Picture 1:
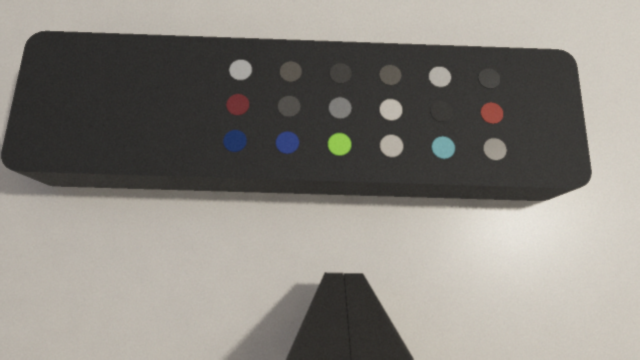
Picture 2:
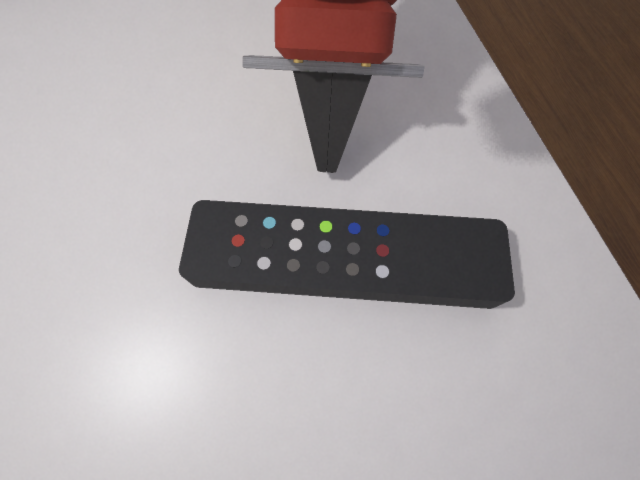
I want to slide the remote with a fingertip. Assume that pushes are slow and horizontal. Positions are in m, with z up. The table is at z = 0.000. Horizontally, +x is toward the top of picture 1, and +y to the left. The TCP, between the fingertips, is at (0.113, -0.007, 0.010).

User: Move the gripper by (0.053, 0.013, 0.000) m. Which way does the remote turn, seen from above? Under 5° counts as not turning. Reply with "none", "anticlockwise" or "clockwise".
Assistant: none
